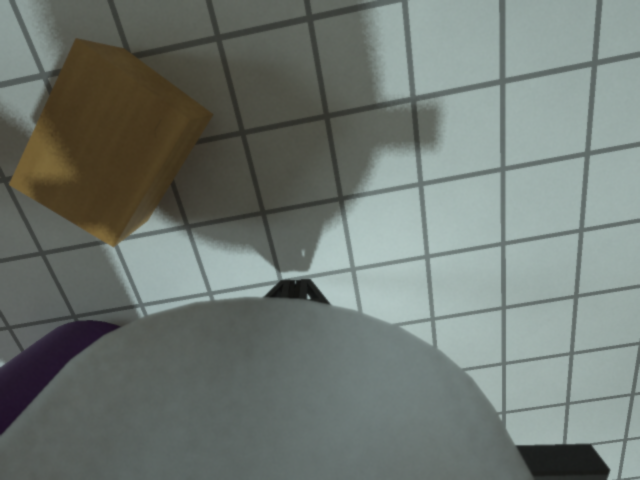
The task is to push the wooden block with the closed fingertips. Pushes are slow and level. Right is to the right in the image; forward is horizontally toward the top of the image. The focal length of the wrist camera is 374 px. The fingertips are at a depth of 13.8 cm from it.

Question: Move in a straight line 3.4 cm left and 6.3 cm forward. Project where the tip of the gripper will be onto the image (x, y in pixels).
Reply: [179, 103]

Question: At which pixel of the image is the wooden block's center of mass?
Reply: [118, 147]

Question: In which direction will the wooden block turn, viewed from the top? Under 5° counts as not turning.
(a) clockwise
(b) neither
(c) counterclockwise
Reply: c

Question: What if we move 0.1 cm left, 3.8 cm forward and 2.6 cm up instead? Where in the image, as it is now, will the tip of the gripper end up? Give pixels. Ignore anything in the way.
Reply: [284, 205]
